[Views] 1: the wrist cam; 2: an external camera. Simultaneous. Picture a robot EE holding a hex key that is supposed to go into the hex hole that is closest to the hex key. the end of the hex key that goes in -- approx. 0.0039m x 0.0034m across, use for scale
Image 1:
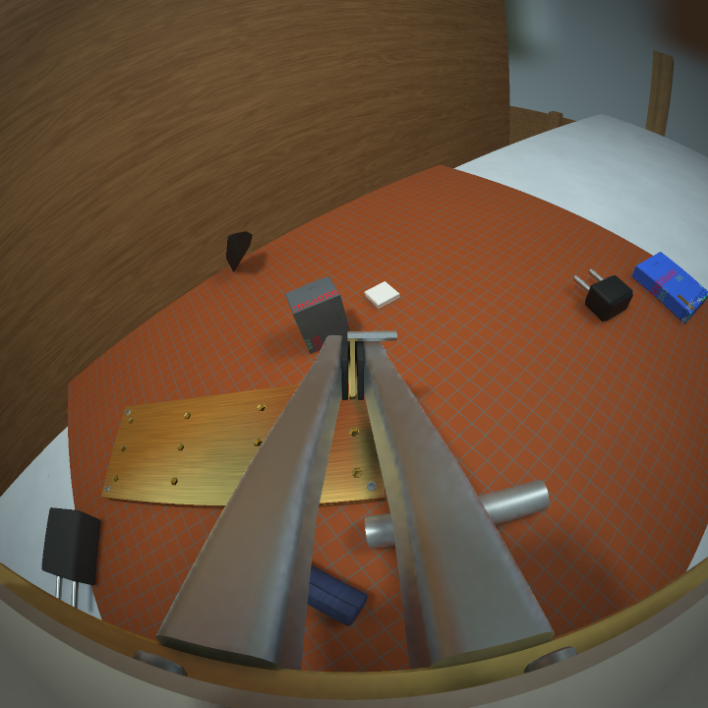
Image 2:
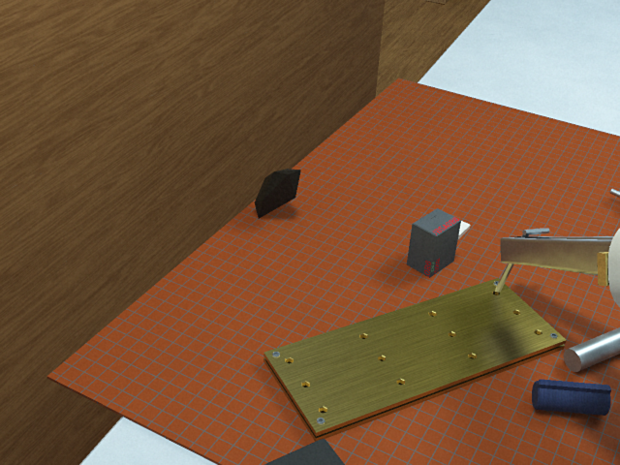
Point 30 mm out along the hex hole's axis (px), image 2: (504, 256)
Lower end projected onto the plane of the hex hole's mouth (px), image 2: (497, 292)

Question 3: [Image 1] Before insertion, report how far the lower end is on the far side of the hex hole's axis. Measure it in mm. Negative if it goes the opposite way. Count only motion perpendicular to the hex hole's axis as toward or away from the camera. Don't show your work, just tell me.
0

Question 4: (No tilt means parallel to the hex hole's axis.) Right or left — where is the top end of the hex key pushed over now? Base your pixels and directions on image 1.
It is pushed over to the right.

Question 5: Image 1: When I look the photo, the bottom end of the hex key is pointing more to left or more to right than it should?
left
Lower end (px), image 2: (497, 290)
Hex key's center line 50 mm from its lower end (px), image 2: (527, 231)
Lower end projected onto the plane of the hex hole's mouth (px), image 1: (353, 395)
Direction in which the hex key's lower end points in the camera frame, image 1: [0.00, 0.56, 0.83]
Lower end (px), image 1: (352, 393)
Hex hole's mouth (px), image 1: (352, 395)

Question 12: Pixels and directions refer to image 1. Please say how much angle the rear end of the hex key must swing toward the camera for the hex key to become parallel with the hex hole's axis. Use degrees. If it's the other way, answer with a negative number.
-8
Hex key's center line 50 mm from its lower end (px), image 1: (352, 334)
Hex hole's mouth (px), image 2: (496, 293)

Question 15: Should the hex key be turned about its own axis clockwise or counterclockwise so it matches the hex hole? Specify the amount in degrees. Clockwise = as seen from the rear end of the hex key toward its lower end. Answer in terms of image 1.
Can't tell exactly from this view: somewhere between 24° clockwise and 13° counterclockwise. I'd look again from closer, or from another side.
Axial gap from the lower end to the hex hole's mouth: 2 mm
